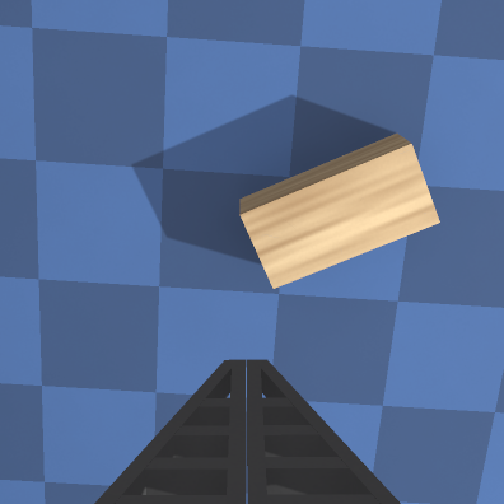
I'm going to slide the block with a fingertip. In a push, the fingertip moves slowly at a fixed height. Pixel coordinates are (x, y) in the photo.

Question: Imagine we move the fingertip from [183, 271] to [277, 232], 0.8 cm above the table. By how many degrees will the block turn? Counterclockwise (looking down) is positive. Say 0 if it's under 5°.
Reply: 0
